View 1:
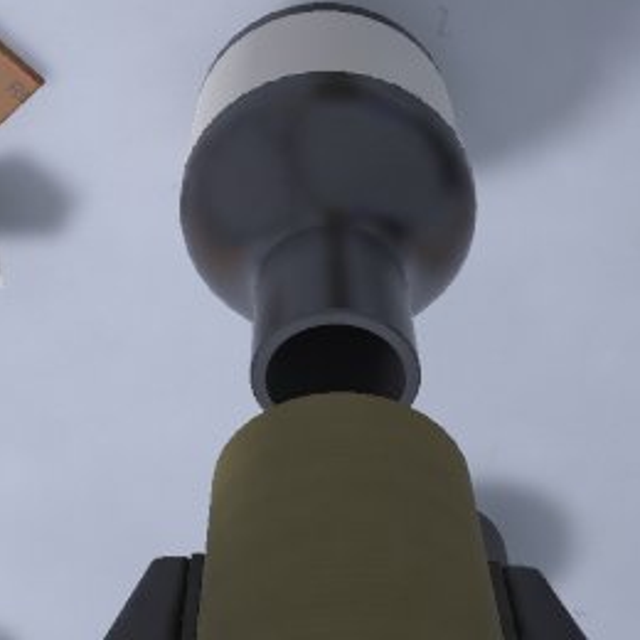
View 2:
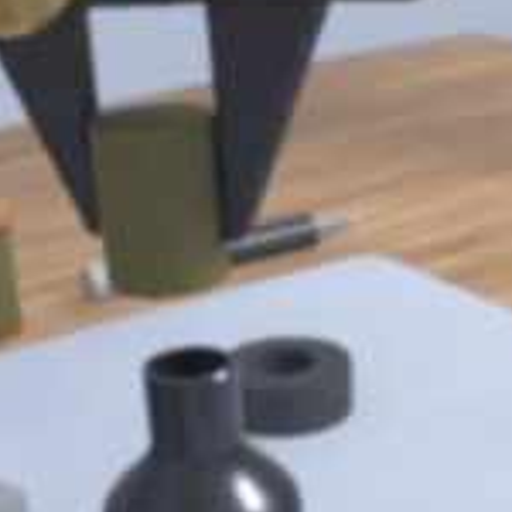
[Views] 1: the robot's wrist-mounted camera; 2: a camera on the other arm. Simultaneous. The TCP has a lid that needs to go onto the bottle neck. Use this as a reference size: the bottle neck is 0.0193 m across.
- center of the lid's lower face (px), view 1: [340, 489]
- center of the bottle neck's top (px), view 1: [335, 379]
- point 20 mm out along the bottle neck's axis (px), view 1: [342, 534]
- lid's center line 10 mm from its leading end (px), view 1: [345, 590]
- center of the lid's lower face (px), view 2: [168, 278]
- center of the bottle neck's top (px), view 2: [188, 363]
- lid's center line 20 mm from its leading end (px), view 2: [158, 176]
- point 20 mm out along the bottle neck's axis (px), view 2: [179, 268]
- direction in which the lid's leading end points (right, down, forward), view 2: [0.11, 0.89, 0.44]
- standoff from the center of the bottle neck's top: 20.0 mm
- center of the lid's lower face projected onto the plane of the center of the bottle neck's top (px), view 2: [178, 374]
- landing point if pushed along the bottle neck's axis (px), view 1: [333, 338]

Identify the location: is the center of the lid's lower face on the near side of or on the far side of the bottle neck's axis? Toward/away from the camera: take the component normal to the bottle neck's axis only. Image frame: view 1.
near side

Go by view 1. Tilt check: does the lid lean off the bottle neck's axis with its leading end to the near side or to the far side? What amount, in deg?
0°
